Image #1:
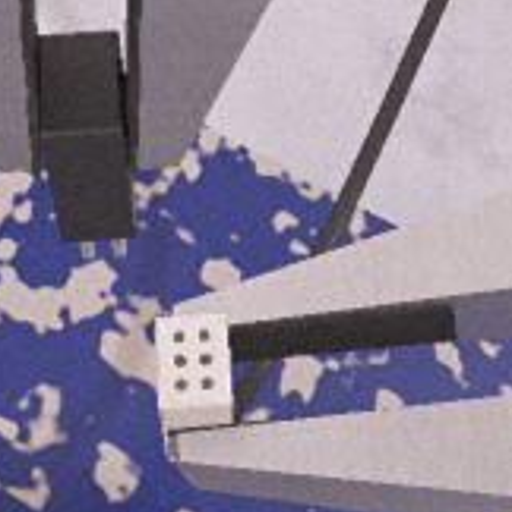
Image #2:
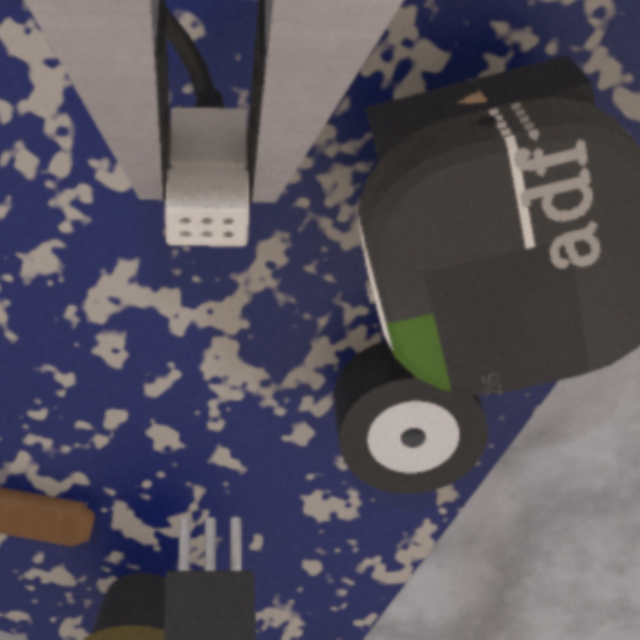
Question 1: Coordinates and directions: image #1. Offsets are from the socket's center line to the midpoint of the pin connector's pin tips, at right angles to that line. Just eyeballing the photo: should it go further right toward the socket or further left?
It should go further right.

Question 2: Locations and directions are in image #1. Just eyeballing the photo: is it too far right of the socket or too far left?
It's too far left.
